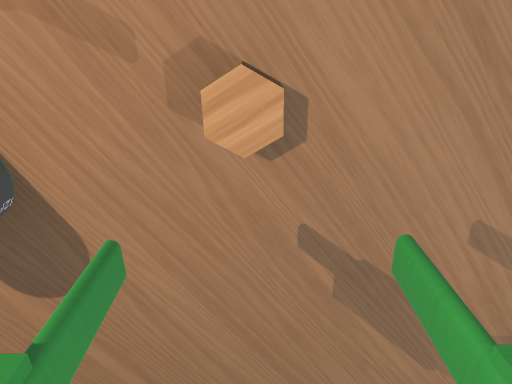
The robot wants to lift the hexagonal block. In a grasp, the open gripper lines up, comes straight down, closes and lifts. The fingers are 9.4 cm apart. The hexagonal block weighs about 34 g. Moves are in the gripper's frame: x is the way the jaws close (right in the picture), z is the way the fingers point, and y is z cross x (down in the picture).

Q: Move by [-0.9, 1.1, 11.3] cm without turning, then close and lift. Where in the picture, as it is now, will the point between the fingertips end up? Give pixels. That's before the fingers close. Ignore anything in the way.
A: [243, 171]

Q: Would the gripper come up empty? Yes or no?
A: Yes

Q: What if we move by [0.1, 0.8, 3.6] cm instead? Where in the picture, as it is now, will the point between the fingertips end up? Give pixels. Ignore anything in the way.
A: [259, 224]

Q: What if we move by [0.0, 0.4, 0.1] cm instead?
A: [258, 263]

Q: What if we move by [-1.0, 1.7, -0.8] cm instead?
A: [229, 309]

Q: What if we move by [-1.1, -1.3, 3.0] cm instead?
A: [229, 188]
